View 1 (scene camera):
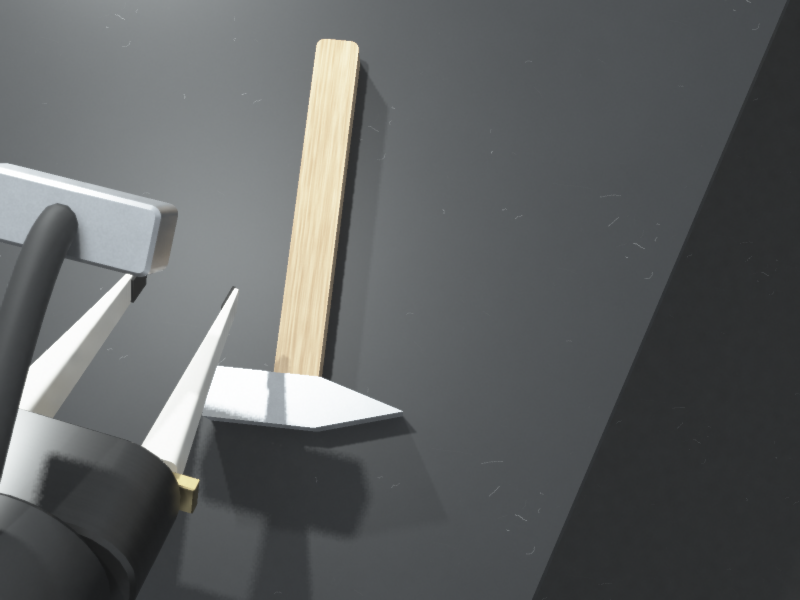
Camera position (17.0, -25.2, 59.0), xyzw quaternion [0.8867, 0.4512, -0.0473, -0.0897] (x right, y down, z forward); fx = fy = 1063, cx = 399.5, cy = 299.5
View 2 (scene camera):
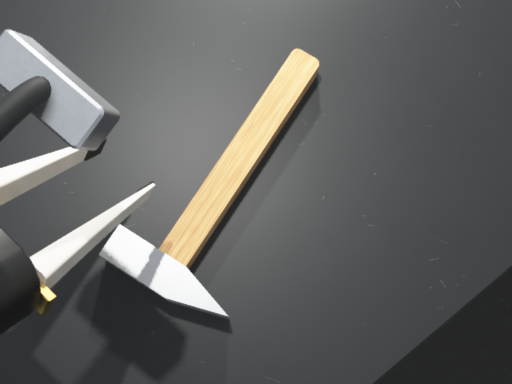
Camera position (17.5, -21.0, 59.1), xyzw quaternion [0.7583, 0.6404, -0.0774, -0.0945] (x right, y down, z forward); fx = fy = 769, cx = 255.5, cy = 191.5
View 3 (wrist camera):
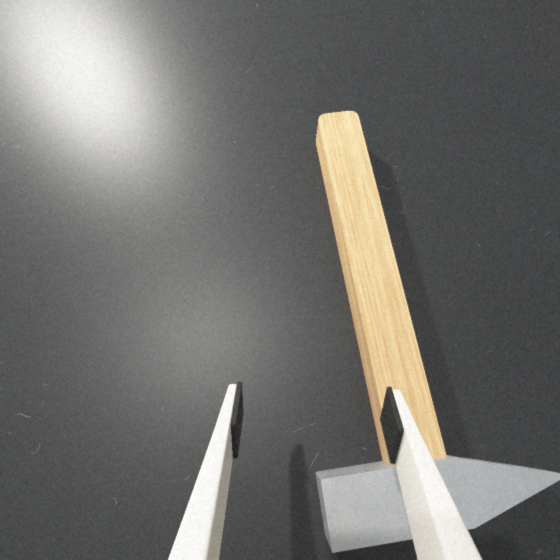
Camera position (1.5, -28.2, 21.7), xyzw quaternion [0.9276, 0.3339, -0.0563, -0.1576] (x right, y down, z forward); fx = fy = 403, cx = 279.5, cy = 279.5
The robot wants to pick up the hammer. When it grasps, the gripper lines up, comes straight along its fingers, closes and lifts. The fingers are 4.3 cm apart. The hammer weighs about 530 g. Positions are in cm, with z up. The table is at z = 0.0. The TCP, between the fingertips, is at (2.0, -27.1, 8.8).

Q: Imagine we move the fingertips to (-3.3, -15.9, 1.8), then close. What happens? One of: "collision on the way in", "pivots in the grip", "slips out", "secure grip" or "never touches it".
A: pivots in the grip

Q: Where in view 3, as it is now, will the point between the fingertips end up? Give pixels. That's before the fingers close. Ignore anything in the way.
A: (350, 188)

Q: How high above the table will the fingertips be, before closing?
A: 1.8 cm

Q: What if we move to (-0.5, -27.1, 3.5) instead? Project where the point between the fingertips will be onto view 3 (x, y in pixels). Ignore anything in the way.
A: (260, 369)

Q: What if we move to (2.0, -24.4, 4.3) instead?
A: (342, 356)

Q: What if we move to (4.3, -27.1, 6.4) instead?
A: (359, 447)

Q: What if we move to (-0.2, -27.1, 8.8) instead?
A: (259, 355)

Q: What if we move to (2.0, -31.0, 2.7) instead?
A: (244, 482)

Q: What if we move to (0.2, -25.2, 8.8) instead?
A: (304, 318)

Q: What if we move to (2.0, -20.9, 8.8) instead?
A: (422, 256)
